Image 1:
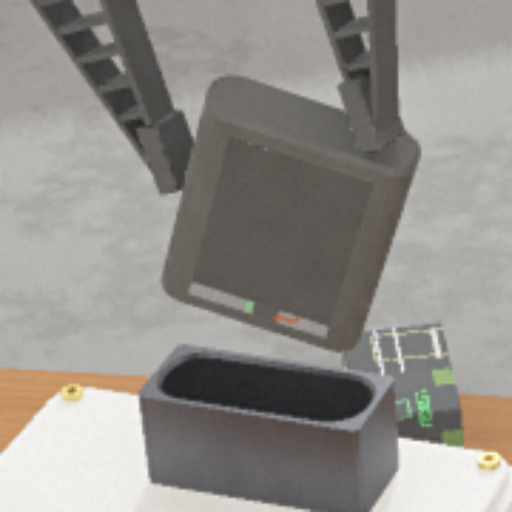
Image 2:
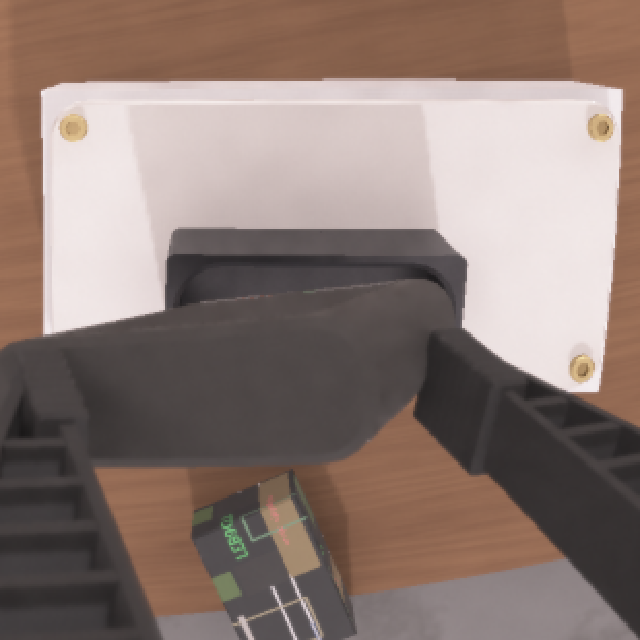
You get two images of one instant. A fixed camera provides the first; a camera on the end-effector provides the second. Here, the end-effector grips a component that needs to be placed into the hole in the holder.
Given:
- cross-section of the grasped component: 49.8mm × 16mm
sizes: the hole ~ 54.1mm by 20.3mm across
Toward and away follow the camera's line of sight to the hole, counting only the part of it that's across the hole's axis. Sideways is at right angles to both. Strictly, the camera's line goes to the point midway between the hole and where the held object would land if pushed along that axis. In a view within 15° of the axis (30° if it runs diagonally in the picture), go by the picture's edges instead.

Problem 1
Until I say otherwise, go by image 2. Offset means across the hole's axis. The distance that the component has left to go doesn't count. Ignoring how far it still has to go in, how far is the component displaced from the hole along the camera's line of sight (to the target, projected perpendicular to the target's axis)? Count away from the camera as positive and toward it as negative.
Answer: -5.2 mm

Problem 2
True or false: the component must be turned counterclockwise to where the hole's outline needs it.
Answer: False

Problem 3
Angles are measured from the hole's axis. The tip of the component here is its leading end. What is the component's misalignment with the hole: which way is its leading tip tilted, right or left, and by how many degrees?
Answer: Right, 16.7 degrees

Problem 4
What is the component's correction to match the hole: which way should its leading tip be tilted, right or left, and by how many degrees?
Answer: Left, 16.7 degrees

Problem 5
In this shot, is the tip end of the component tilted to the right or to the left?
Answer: It's tilted to the right.

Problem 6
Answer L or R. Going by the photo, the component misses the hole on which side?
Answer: L

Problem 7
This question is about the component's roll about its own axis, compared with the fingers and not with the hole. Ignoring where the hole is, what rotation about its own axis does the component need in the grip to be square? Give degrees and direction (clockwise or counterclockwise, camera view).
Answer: 6.8° clockwise

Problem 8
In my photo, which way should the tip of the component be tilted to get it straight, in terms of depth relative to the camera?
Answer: Toward the camera
